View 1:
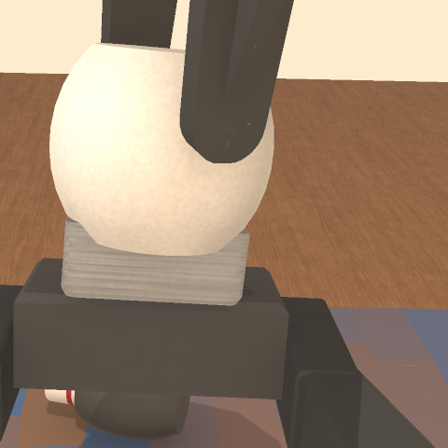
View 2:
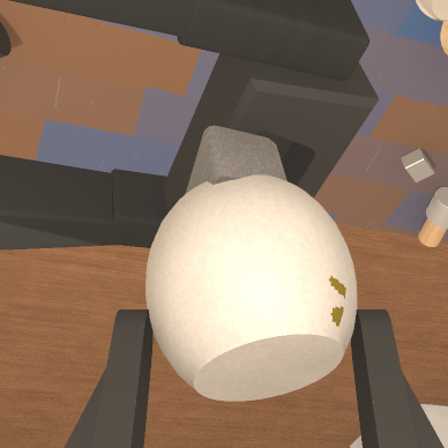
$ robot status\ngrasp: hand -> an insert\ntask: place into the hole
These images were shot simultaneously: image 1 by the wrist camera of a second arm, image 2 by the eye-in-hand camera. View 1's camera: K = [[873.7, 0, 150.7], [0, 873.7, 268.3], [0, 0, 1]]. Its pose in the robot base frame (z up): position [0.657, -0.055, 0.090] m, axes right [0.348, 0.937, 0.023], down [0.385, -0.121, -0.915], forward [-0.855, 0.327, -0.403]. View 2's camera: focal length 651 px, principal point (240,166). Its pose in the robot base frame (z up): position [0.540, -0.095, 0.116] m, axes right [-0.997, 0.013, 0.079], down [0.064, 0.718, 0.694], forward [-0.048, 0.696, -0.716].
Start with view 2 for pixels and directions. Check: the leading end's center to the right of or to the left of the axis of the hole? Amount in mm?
5.9 mm left
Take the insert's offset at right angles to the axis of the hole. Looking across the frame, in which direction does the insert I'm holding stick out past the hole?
To the left.
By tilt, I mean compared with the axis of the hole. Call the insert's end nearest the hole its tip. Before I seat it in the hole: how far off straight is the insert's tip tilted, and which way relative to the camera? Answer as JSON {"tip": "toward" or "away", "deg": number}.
{"tip": "toward", "deg": 2}
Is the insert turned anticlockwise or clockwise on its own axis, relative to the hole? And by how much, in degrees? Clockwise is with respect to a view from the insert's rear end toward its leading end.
8 degrees anticlockwise
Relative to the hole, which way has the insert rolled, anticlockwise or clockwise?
anticlockwise
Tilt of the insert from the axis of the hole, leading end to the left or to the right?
right
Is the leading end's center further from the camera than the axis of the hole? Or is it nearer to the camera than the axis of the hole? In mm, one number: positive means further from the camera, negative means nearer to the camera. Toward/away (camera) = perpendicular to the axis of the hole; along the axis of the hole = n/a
-7.5
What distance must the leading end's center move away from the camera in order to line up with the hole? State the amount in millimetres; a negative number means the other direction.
7.5
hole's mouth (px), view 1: (167,281)
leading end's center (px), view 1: (148,288)
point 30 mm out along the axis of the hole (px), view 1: (175,104)
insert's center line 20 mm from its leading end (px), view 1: (159,166)
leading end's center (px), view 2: (225,176)
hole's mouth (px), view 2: (261,187)
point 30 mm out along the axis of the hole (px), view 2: (305,322)
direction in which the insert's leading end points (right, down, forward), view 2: [-0.19, -0.76, 0.62]
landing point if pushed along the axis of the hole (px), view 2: (224,172)
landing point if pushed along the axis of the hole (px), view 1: (147,294)
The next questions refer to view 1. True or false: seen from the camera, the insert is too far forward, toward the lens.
True
